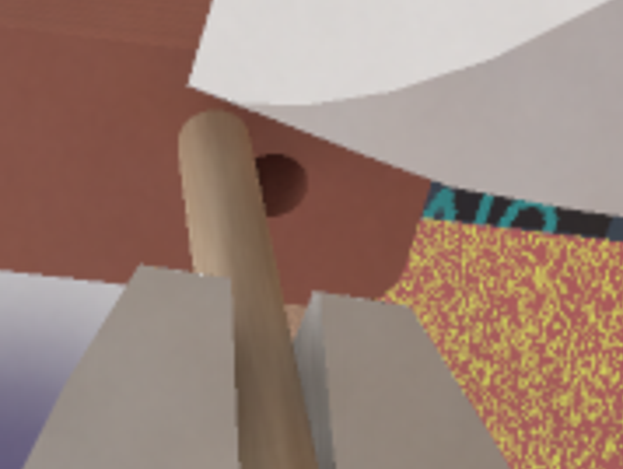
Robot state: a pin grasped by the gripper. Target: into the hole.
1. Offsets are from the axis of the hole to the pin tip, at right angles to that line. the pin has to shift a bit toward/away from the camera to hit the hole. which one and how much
away, 5.1 mm

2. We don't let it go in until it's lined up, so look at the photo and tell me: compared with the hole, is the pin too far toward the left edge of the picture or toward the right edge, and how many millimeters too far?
Toward the left edge, 4.1 mm

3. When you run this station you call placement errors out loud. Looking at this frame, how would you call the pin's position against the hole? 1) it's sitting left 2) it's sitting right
1

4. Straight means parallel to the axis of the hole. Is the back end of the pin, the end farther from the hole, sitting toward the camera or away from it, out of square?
Toward the camera
